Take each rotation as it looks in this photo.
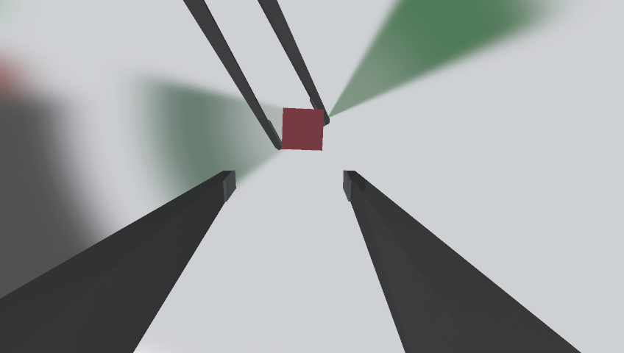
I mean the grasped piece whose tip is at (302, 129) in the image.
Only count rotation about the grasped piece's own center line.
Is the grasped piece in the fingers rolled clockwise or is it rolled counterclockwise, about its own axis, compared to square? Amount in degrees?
Clockwise, 30°
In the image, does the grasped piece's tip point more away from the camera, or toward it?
Toward
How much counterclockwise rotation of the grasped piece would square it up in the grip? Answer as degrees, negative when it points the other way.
30
